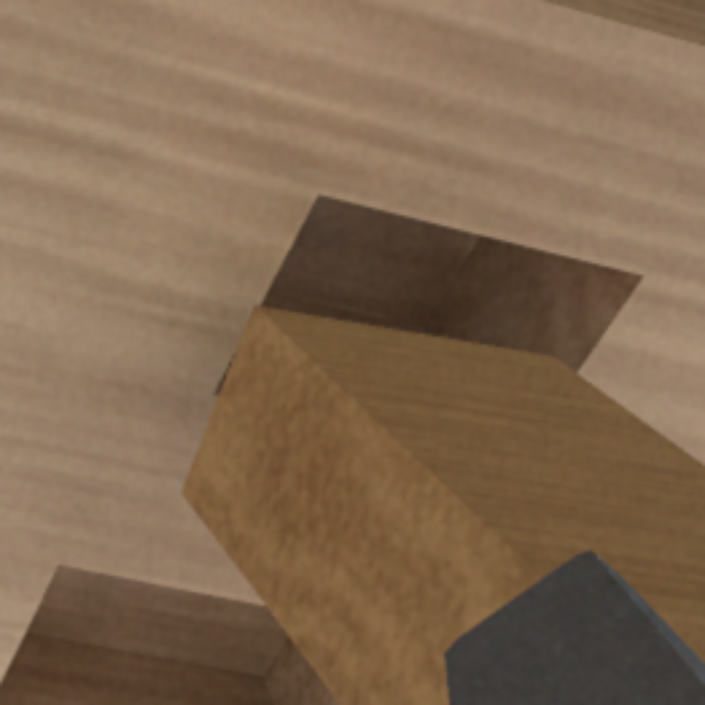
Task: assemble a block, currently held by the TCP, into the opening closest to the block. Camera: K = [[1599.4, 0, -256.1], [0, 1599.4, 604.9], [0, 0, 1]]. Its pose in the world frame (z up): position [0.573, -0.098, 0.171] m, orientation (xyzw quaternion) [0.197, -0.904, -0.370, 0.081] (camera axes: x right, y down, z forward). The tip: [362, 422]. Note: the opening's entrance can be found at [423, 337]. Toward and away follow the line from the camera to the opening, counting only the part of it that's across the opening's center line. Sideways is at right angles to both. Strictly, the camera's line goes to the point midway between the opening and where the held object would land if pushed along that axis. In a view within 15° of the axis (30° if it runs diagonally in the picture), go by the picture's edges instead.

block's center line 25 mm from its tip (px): [511, 565]
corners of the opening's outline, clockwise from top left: [318, 194], [644, 275], [515, 462], [212, 395]
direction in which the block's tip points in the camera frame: [-0.12, -0.53, 0.84]
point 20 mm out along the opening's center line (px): [510, 466]
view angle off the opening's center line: 38 deg
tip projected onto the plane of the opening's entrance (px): [341, 385]
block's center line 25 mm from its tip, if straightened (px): [466, 605]
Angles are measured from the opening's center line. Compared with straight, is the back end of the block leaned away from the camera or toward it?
Toward the camera
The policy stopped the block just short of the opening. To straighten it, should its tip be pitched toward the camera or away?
Its tip should be pitched toward the camera.
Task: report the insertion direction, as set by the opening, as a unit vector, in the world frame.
[-0.01, 0.08, -1.00]
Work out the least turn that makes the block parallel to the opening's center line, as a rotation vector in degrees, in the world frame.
[-10, 2, 0]
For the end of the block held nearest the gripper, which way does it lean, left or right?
right
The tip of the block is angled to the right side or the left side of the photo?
It is angled to the left side.
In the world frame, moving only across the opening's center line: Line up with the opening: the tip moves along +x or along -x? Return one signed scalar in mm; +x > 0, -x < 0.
-4
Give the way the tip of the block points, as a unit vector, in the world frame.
[0.02, 0.25, -0.97]
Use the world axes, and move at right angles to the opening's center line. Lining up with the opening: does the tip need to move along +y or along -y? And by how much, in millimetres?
-y, 7 mm
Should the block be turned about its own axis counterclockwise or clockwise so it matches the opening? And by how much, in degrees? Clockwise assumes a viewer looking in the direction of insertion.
clockwise, 2 deg
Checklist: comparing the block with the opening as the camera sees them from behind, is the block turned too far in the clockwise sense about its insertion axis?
No
